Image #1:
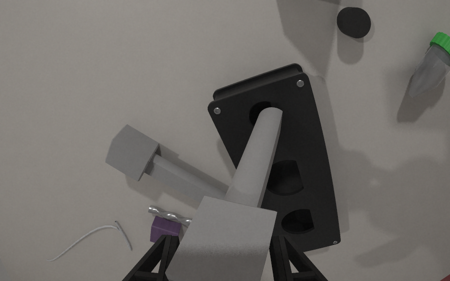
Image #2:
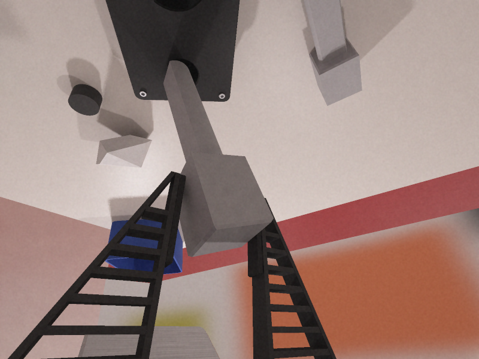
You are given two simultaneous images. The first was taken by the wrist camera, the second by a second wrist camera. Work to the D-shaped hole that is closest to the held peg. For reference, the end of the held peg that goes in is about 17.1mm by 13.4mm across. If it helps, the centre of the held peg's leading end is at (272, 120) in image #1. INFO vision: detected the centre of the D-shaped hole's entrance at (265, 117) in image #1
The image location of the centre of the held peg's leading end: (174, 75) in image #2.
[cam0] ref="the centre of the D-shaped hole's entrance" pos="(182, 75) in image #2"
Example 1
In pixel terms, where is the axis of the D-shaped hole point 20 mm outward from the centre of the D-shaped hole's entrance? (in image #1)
(266, 134)

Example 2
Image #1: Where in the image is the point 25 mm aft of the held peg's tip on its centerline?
(264, 147)

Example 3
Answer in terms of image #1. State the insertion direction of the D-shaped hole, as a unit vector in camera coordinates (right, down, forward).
[0.11, -0.51, 0.85]

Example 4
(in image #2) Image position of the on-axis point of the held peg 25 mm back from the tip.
(184, 103)

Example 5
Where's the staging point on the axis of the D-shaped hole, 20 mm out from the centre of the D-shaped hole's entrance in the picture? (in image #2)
(181, 97)

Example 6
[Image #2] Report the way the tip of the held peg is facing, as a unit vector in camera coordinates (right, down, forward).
[-0.34, -0.81, 0.49]

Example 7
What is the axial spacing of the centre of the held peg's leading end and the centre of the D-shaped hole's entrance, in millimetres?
3.3

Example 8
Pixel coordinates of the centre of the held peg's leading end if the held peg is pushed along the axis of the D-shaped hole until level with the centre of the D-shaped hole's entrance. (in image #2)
(175, 71)

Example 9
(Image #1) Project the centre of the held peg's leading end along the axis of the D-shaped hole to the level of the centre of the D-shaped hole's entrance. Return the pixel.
(272, 118)

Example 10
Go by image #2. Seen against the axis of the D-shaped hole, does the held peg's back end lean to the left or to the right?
right

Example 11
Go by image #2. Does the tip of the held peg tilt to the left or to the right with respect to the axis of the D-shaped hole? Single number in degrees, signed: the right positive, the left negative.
-13

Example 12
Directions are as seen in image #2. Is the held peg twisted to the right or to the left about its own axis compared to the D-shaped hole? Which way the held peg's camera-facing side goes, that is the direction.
right

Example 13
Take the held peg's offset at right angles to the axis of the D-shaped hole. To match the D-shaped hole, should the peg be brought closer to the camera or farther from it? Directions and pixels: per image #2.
Farther

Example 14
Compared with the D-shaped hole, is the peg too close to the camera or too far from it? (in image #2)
Too close

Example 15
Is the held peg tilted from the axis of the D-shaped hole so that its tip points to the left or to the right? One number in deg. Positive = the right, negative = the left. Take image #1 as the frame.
13

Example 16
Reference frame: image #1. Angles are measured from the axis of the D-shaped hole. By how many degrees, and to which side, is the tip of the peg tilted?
13° to the right

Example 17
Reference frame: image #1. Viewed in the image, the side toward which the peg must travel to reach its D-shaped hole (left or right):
Left
